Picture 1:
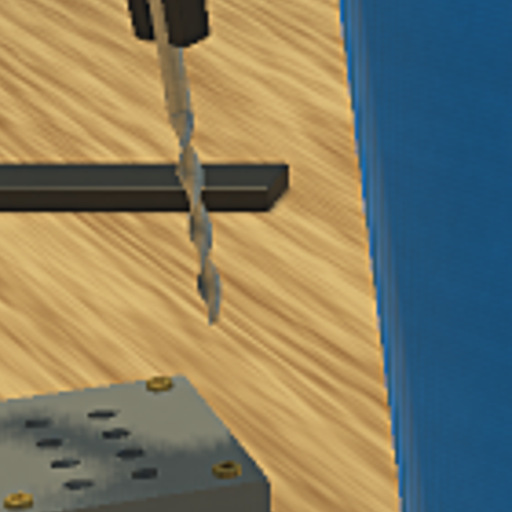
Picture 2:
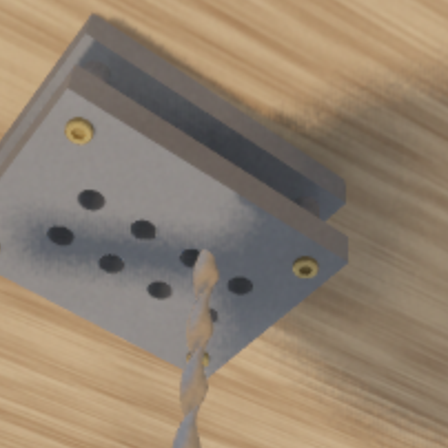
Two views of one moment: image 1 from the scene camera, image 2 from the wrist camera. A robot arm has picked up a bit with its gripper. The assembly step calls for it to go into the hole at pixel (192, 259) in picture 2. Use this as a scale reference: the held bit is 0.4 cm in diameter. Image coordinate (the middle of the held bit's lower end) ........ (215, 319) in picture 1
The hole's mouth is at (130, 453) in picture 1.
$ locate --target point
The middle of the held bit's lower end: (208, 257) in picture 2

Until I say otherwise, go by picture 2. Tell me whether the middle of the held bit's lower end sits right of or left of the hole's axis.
Right
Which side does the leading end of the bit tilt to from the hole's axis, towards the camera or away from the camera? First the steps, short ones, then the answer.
If it were straight, the bit would be seen about 43° from end-on
It's seen about 51° from end-on
Its tail end leans 51 - 43 = 8° away from the camera, so its leading end points towards the camera
Answer: Towards
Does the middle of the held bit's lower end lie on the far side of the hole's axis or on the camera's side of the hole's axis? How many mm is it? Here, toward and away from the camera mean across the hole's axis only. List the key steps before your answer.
Picture 2: leading end at (208, 257), hole at (192, 259)
Picture 1: leading end at (215, 319), hole at (130, 453)
Let g be the gap along the axis, d the offset away from picture 2's camera, and s the offset to the right in picture 2
s ≈ 2.5 mm
In picture 2 it looks -0.6 mm out along the axis: 0.69 g + 0.72 d - 0.01 s = -0.6
In picture 1 it looks 20.7 mm out along the axis: 0.95 g - 0.22 d - 0.24 s = 20.7
Solving: g = 18.2 mm, d = -18.2 mm
Answer: Camera's side, 18.2 mm
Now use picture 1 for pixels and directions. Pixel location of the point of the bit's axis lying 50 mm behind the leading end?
(167, 35)
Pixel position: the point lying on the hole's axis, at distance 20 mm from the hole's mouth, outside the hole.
(122, 336)
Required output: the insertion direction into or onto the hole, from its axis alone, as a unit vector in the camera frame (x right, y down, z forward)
[0.03, 0.97, 0.25]
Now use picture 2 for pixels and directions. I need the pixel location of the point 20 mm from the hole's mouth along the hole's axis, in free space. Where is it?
(182, 340)
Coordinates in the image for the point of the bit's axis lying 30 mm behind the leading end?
(189, 426)
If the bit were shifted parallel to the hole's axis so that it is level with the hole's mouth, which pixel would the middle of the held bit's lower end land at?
(216, 183)
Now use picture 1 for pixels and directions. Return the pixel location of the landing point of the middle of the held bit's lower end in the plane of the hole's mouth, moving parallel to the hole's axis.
(222, 425)
